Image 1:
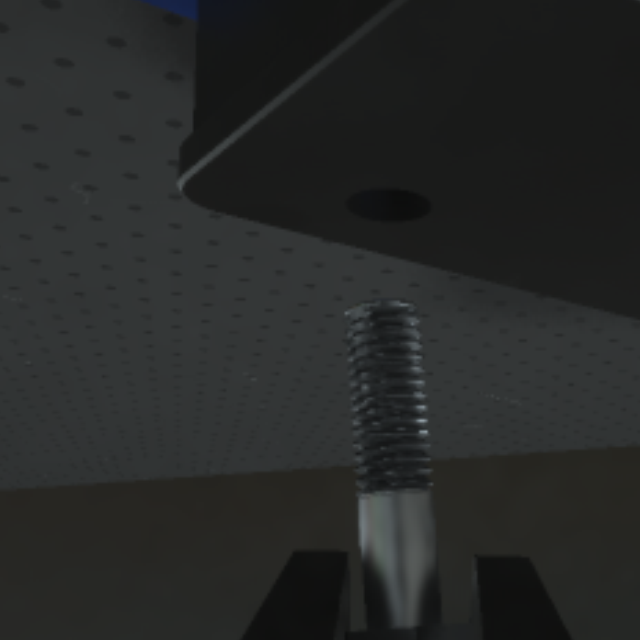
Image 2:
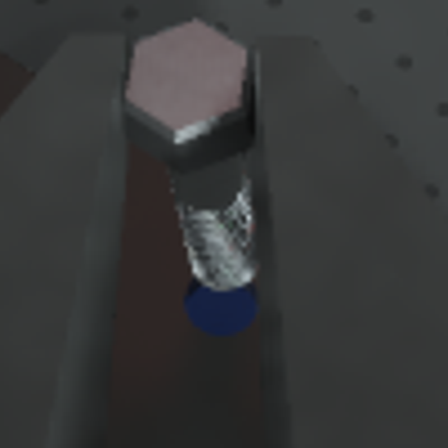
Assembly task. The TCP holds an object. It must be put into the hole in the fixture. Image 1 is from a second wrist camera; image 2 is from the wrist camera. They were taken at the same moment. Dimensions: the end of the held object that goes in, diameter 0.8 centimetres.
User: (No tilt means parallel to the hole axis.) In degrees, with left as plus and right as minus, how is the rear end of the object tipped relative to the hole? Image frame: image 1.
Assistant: -6°

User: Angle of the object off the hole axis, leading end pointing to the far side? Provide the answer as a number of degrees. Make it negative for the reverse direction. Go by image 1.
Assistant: 0

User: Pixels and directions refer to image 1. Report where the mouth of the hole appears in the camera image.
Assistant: [388, 205]

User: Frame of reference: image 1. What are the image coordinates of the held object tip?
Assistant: [381, 309]

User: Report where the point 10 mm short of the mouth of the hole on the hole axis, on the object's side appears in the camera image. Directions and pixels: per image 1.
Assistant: [385, 303]

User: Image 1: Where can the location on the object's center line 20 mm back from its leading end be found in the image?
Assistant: [395, 504]

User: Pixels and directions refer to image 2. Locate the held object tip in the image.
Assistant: [225, 260]

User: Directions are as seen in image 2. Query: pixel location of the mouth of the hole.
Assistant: [221, 301]

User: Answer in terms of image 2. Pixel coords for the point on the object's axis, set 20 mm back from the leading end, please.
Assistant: [207, 174]

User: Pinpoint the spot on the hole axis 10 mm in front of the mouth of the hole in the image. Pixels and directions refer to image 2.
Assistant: [222, 263]

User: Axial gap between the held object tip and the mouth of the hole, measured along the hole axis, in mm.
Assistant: 10.7 mm

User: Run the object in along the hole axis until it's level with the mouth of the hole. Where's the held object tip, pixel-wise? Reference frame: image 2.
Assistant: [225, 301]

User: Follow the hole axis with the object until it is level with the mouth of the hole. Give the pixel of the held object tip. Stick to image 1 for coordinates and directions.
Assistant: [384, 205]
